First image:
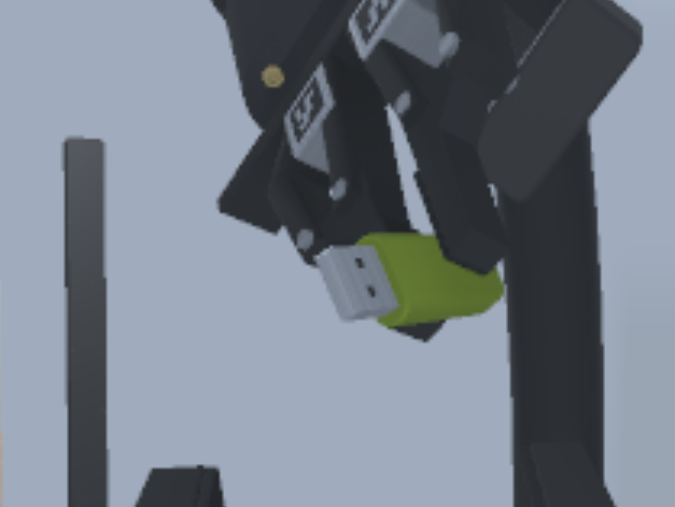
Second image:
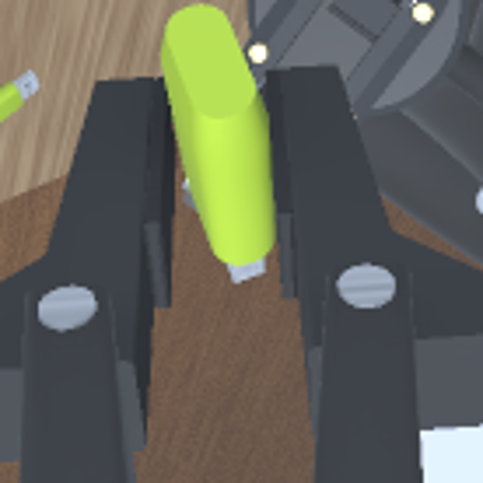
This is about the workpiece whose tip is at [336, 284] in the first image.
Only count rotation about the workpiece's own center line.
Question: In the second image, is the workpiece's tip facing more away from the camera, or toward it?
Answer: Away

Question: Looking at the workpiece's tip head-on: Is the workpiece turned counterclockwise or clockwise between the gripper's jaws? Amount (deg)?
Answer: Clockwise, 17 degrees

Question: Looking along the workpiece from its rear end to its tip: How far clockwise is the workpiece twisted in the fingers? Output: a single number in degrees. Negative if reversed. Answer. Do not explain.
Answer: -17

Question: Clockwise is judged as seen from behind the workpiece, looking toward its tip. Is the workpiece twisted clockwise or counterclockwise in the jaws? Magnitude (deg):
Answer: Counterclockwise, 17 degrees

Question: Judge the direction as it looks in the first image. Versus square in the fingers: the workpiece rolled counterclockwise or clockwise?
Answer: Clockwise
